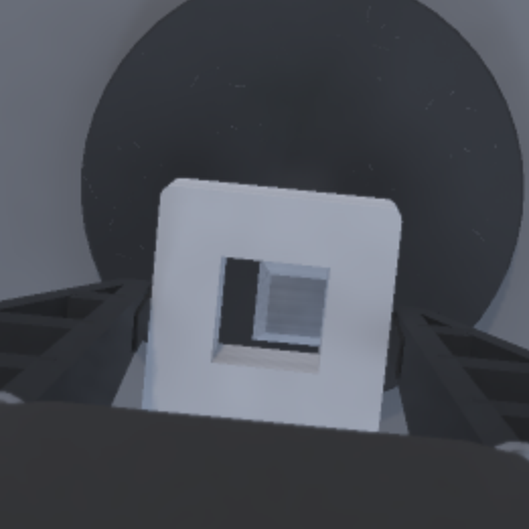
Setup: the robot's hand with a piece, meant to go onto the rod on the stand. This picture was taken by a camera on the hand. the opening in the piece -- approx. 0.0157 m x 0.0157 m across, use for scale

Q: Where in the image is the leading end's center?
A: [273, 299]
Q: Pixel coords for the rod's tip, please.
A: [298, 306]
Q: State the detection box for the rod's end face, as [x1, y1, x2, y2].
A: [265, 274, 330, 338]
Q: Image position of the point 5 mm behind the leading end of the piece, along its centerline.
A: [271, 308]
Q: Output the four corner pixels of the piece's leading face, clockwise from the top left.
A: [171, 176], [397, 200], [373, 419], [151, 396]
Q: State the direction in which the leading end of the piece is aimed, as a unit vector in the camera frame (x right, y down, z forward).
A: [0.02, -0.08, 1.00]
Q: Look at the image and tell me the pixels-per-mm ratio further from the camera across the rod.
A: 6.1
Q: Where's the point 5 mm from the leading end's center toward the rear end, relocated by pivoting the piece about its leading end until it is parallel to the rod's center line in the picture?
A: [272, 308]
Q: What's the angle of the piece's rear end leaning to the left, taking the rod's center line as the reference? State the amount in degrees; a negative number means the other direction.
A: +1
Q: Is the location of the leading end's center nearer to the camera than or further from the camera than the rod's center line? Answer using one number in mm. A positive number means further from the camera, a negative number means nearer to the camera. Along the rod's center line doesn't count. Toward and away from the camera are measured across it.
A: -3
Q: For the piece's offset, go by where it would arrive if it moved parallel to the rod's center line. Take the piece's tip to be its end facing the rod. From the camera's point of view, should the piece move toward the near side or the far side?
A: Toward the far side.
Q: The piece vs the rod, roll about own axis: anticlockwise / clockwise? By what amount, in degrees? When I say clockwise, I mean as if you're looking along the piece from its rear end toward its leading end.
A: 0 deg
